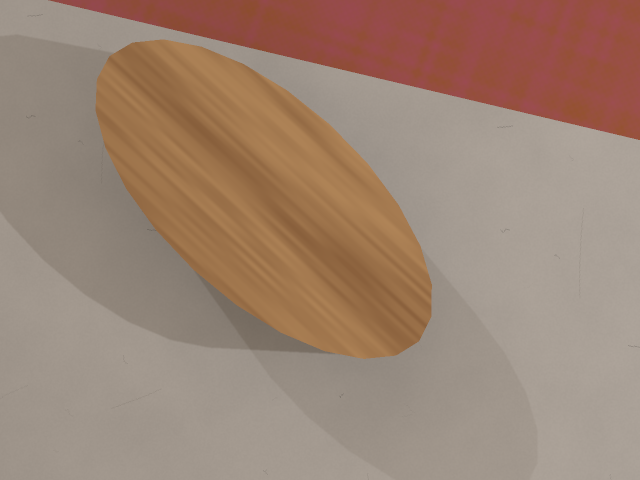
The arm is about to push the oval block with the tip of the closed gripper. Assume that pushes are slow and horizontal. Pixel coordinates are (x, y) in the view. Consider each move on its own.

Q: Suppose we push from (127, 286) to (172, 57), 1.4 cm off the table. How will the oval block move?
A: It slides, and turns clockwise by about 30° (seen from above).

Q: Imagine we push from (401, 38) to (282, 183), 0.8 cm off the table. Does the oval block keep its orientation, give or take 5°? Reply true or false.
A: true

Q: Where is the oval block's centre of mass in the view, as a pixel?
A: (265, 202)

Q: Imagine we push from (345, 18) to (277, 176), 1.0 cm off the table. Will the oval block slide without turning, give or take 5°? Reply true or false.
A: true

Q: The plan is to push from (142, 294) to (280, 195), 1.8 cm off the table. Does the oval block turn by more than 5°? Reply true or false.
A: false

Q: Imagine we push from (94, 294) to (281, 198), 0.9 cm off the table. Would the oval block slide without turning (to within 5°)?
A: Yes.
